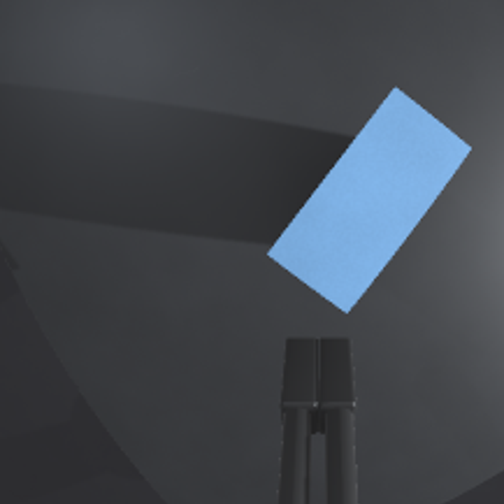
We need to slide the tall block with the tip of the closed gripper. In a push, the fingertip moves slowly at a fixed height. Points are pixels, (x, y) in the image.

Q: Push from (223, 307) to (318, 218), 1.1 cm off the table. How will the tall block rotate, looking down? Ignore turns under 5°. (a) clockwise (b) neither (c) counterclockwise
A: b
